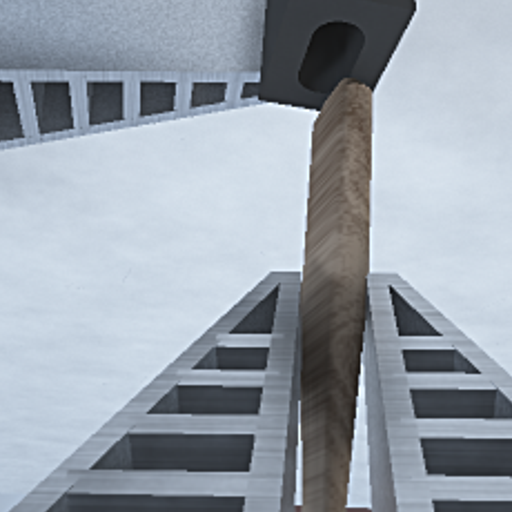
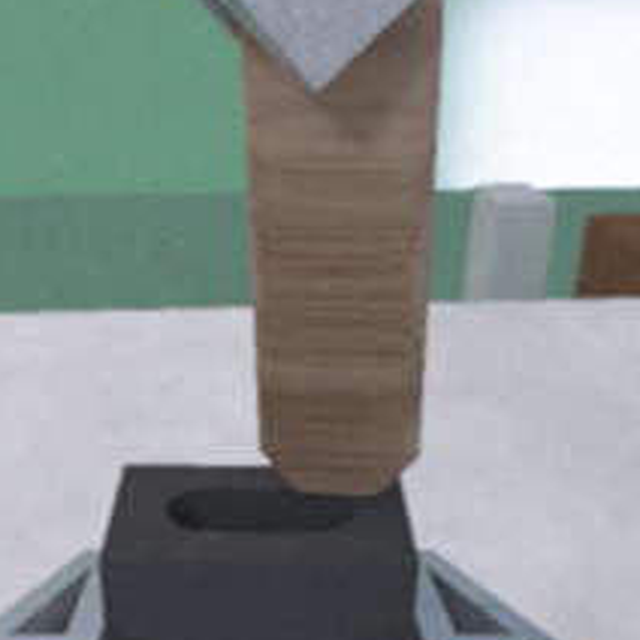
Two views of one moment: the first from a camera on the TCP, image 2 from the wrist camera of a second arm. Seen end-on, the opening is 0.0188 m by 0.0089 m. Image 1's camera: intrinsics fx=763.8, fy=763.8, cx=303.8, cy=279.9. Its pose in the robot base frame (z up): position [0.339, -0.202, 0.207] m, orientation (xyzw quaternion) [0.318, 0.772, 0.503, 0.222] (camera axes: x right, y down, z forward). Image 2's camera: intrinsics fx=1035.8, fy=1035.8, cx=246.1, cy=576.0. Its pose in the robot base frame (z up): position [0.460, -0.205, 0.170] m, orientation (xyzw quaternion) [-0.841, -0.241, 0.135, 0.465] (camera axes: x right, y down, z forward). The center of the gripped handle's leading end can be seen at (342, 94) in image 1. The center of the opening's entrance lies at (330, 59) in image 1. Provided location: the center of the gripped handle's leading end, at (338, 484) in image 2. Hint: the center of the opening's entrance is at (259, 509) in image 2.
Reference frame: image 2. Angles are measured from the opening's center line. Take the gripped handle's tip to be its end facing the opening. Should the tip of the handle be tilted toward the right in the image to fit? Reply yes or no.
no
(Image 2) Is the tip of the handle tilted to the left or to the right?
The tip is tilted to the right.
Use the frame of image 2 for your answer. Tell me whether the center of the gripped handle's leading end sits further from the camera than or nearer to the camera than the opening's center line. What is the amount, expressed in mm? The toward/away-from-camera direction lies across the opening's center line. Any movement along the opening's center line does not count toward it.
Further, 5 mm
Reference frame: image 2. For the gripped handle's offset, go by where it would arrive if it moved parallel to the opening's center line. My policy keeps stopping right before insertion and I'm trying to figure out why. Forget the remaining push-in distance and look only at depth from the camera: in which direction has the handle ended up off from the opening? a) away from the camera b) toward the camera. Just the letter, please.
a
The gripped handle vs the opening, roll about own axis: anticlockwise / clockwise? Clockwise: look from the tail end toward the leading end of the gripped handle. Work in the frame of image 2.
Clockwise
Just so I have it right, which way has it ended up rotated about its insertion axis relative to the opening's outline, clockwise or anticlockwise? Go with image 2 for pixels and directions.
Clockwise
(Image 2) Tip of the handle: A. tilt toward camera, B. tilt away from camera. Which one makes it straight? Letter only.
A
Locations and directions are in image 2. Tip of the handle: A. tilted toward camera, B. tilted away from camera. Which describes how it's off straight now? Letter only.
B
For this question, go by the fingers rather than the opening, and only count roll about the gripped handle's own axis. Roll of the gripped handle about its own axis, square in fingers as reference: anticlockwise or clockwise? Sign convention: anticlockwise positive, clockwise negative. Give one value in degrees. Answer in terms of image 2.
-26
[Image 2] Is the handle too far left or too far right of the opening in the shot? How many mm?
Right, 8 mm
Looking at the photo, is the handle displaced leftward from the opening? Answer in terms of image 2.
No
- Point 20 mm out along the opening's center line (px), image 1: (326, 159)
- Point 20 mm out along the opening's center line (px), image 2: (260, 312)
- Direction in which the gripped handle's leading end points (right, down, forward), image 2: [0.05, 0.82, 0.57]
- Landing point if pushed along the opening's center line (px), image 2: (338, 488)
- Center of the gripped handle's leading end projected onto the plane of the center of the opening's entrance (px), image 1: (342, 92)
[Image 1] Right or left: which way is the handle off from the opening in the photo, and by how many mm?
Right, 2 mm
